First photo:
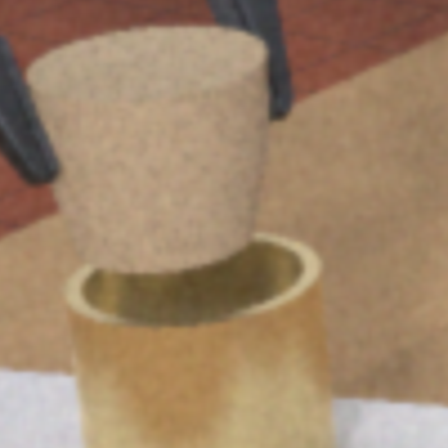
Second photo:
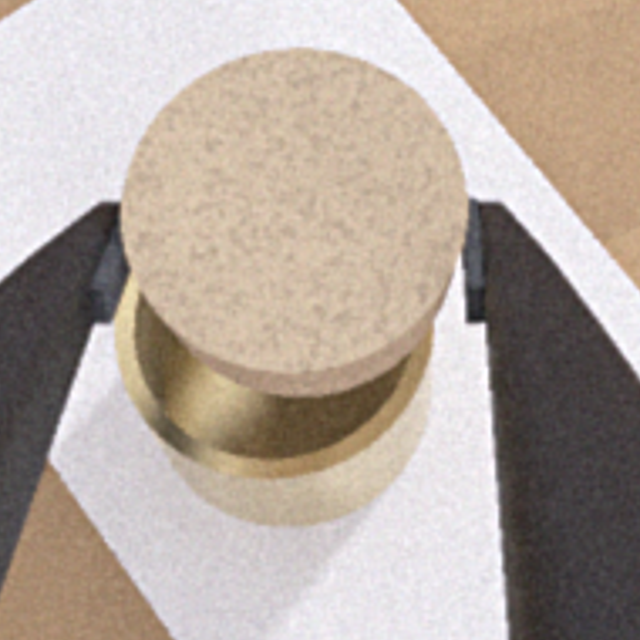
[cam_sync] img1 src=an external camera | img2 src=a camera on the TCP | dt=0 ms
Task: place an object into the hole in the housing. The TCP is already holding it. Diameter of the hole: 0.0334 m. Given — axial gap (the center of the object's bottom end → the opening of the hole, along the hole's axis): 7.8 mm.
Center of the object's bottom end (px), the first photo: x=165, y=239
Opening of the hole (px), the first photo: x=192, y=277
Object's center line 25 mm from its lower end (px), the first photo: x=148, y=77
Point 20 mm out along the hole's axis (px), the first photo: x=179, y=150
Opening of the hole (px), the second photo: x=275, y=320
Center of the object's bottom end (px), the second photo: x=310, y=285
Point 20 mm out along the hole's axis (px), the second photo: x=261, y=268
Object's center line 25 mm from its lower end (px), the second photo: x=296, y=211
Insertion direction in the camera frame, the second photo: [-0.05, 0.37, 0.93]
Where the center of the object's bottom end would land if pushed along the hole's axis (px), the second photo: x=314, y=304
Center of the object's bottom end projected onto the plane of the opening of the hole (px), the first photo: x=171, y=289

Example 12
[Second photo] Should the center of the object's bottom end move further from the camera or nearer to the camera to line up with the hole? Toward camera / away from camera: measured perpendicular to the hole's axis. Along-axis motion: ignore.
Nearer

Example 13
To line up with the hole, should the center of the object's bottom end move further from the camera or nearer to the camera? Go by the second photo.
Nearer

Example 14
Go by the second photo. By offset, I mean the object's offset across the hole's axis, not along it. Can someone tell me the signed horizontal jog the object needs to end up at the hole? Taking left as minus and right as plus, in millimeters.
-5 mm

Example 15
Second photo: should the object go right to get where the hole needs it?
no

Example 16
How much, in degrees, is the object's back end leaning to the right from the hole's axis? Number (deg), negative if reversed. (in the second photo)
0

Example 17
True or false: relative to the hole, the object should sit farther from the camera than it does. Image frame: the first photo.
True

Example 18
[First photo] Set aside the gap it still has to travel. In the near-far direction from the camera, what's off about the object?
It's too near the camera.
